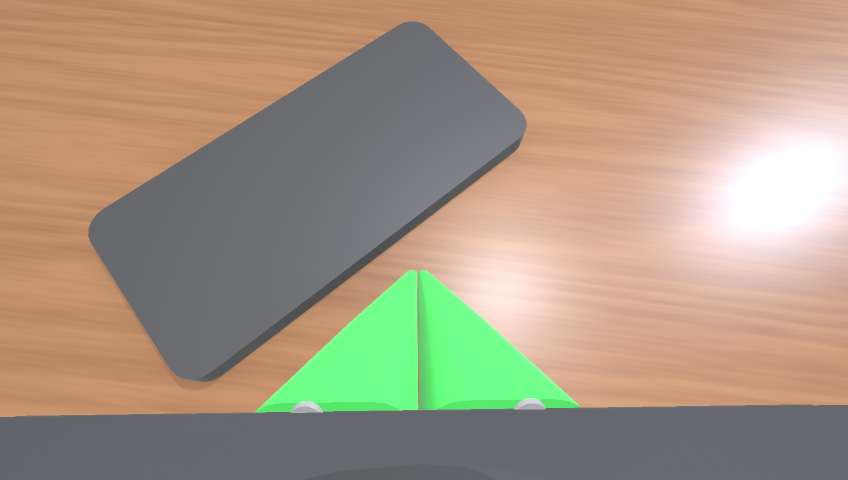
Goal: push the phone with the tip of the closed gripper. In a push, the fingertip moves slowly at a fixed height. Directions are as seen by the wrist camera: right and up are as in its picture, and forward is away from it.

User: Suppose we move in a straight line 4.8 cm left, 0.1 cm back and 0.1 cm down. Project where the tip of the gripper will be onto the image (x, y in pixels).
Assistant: (260, 295)

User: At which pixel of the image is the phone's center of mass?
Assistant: (321, 178)

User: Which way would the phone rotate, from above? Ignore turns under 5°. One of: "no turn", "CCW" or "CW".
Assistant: CW

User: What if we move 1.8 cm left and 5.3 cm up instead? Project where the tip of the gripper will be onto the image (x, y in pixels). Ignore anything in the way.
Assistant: (359, 116)

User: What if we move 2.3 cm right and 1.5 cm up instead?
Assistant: (492, 240)
